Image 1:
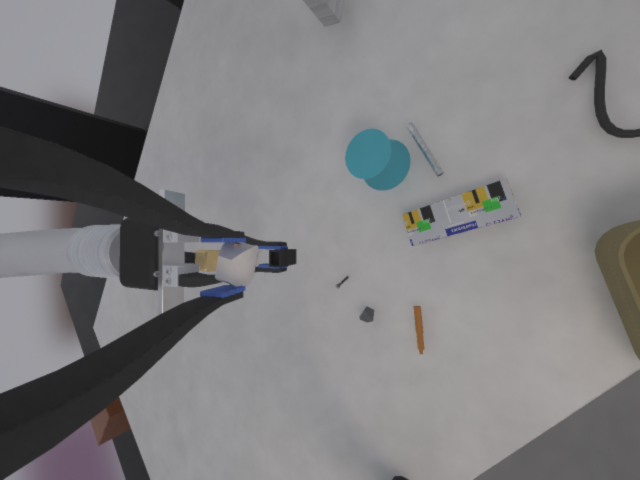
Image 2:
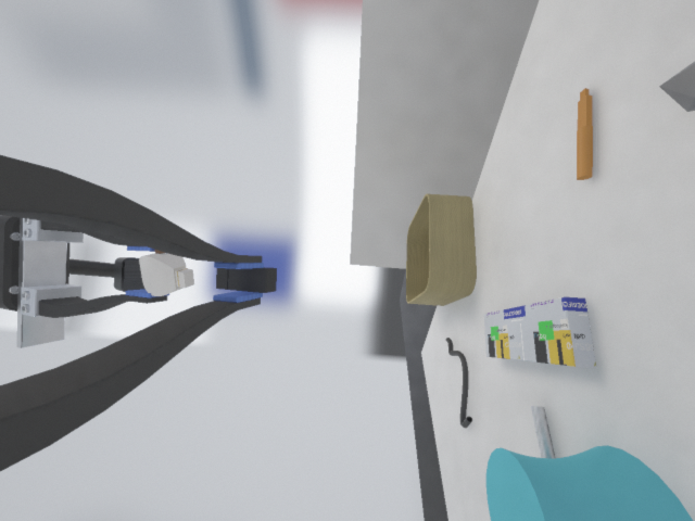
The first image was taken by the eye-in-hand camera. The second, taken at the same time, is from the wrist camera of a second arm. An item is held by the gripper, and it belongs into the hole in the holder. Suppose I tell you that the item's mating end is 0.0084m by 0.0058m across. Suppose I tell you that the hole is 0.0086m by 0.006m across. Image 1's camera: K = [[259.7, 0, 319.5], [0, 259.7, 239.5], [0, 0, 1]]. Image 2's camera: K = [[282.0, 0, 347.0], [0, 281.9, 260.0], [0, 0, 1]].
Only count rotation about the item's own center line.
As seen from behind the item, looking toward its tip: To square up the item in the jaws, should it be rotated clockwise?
No
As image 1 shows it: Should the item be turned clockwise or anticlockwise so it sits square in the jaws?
Anticlockwise
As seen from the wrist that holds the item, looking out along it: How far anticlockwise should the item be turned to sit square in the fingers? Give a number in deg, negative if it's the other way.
+15
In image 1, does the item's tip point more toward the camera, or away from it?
Away
